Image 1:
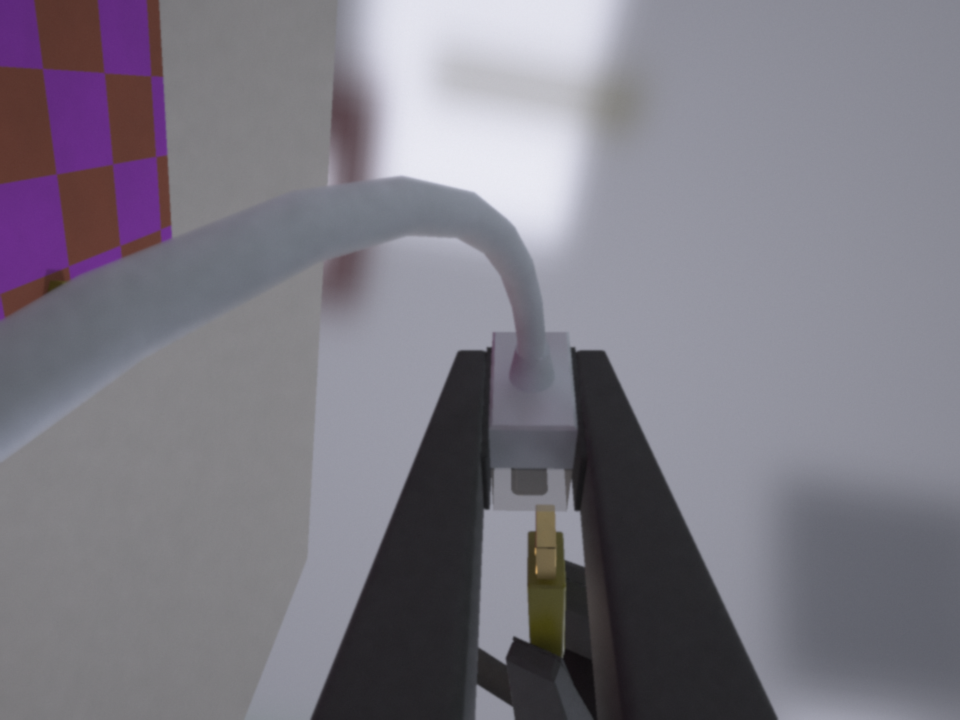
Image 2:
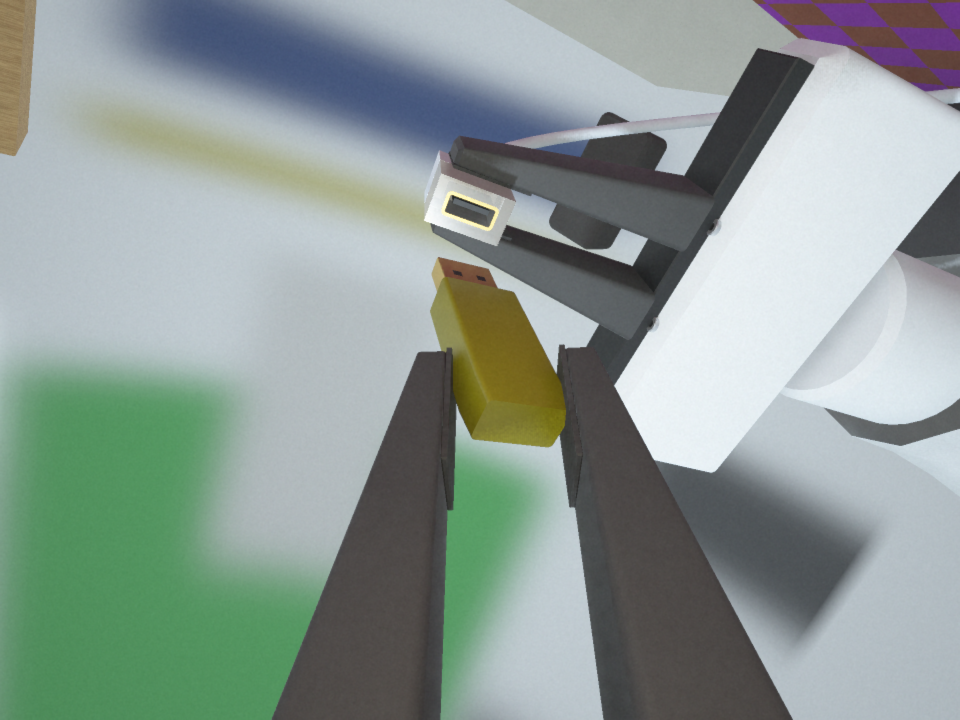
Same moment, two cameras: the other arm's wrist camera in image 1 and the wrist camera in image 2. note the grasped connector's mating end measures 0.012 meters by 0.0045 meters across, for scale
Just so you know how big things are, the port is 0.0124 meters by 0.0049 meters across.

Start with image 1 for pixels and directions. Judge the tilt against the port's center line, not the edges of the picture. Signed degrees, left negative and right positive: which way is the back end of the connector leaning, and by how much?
+3°
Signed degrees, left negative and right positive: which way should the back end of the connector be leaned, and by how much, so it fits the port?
-3°
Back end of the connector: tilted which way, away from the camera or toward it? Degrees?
Toward the camera, 10°
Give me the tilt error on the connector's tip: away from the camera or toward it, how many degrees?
Away from the camera, 10°
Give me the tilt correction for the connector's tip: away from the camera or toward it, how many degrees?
Toward the camera, 10°
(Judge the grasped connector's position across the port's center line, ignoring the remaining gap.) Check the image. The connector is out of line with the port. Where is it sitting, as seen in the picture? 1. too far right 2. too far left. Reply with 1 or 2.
1
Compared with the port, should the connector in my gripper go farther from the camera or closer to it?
It should go closer to the camera.
